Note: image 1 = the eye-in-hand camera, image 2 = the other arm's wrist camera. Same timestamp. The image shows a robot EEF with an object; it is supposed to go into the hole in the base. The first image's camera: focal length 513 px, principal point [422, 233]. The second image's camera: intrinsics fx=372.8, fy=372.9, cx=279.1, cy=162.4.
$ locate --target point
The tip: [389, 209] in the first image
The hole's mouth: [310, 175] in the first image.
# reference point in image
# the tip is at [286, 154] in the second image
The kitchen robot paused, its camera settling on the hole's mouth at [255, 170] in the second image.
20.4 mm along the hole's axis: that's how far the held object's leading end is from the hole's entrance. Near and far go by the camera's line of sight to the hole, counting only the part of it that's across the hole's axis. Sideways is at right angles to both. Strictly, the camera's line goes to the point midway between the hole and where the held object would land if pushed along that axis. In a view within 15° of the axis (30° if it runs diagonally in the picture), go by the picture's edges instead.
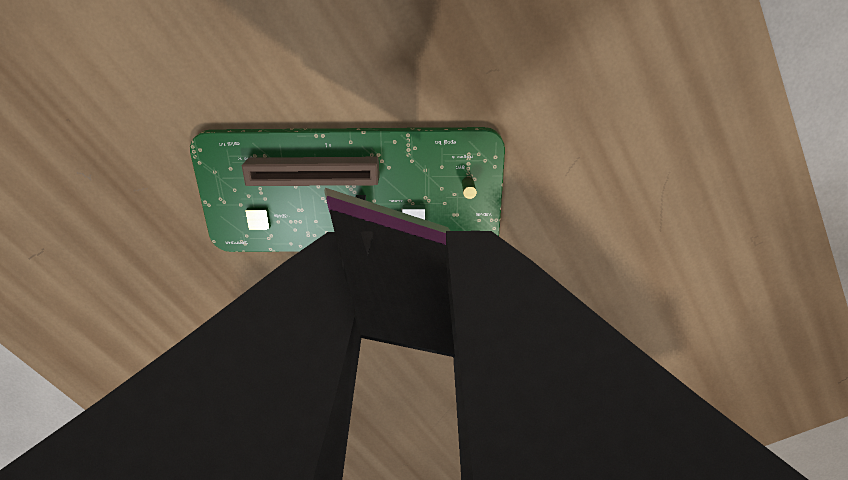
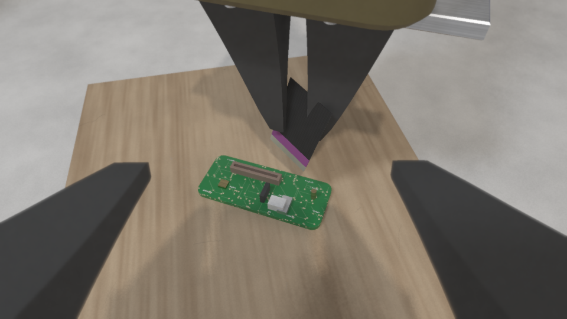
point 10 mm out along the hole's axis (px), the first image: [301, 192]
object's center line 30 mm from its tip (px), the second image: [301, 117]
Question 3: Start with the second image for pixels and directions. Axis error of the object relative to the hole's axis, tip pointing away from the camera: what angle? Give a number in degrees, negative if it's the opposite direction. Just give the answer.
5
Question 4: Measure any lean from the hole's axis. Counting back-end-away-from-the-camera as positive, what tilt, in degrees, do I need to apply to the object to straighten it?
5 degrees
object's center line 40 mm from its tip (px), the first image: [450, 334]
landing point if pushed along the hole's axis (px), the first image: [394, 172]
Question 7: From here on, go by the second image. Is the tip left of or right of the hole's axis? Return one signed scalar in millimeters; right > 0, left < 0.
18.1
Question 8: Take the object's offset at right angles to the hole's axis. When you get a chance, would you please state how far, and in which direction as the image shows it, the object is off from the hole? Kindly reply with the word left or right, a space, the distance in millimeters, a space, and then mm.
right 18.1 mm
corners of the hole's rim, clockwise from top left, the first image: [249, 172], [369, 171], [370, 178], [251, 179]
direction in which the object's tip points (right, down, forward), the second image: [-0.22, 0.57, 0.79]
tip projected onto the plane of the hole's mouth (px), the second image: [286, 178]
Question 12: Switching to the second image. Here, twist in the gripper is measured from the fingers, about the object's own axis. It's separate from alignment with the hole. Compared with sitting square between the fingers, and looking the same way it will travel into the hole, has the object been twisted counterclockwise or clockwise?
clockwise
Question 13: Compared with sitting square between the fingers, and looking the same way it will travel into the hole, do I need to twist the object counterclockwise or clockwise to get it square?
counterclockwise
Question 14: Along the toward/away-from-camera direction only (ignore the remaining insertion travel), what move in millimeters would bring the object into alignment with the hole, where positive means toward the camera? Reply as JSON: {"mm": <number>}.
{"mm": -7.3}
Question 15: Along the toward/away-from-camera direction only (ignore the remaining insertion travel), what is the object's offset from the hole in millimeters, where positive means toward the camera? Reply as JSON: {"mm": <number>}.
{"mm": 7.3}
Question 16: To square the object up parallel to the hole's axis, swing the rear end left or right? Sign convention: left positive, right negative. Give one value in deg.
14
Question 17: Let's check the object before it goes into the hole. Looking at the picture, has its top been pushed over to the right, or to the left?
Right
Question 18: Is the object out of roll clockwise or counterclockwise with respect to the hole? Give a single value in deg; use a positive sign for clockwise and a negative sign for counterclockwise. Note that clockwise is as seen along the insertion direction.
26
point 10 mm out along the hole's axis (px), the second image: [254, 159]
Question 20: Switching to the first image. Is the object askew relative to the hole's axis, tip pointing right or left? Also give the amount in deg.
left, 13 deg
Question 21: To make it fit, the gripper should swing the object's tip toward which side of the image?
Right
